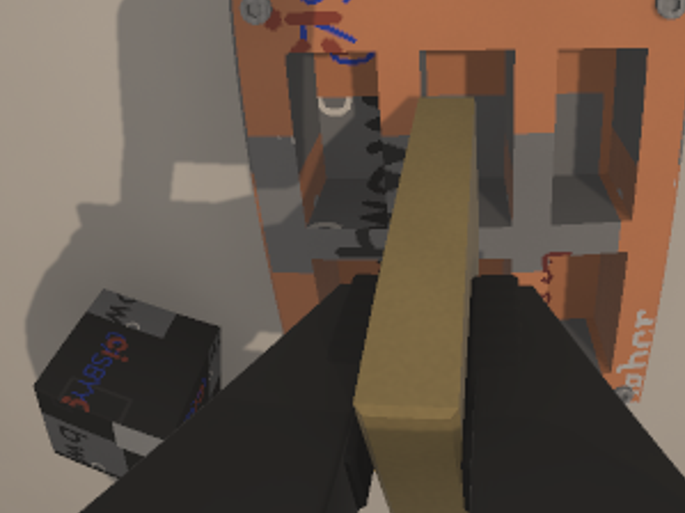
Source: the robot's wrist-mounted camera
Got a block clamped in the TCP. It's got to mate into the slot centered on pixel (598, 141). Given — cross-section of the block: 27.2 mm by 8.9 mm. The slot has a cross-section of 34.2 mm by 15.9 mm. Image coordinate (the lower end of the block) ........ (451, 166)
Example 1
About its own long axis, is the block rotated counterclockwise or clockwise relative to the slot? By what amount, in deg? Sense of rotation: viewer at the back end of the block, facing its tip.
1° counterclockwise

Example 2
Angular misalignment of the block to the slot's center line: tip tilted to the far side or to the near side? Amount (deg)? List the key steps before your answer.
Tip at (451, 166)
50 mm back along its center line: (427, 416)
If it were straight, that would be at (449, 380)
The difference has a component of 36.1 px to the far side
At about 6.64 px/mm, that's 36.1 / 6.64 = 5.4 mm
Its back end leans asin(5.4 / 50) = 6° that way, so its tip points to the near side
Answer: 6° to the near side

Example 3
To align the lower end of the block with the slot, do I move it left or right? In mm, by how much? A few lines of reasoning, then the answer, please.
Tip at (451, 166), slot at (598, 141)
Gap along the axis ≈ 3.4 mm
Pushed straight in, it lands at (451, 157)
Its miss has a component of 147.3 px left
Scale that way ≈ 5.68 px/mm
Offset = 147.3 / 5.68 = 25.9 mm
Answer: 25.9 mm right

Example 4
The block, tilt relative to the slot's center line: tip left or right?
Right
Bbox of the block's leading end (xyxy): [424, 99, 475, 224]
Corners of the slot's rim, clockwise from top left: (557, 48), (648, 48), (632, 220), (550, 225)
